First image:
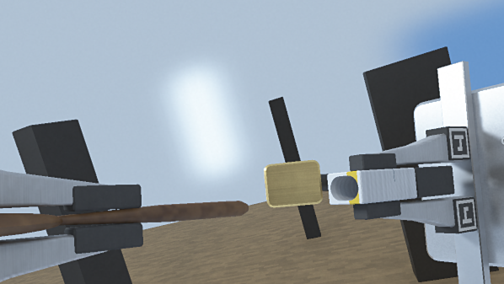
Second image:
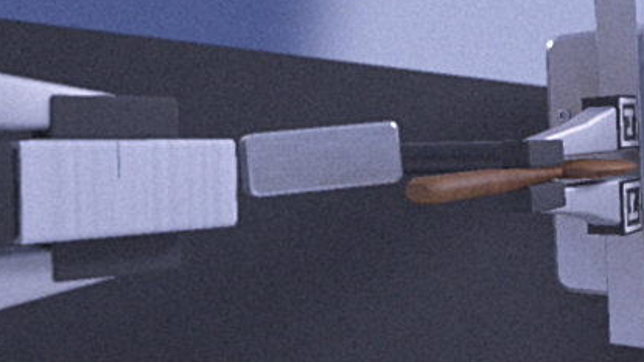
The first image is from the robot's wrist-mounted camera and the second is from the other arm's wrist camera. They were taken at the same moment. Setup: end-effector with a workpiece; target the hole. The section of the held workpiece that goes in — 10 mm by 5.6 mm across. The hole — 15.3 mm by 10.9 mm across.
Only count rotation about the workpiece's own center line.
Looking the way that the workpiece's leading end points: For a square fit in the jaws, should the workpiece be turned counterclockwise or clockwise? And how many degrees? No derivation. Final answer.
0.0°

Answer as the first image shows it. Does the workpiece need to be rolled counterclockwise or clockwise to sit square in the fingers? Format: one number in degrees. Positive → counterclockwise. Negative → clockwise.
0.0
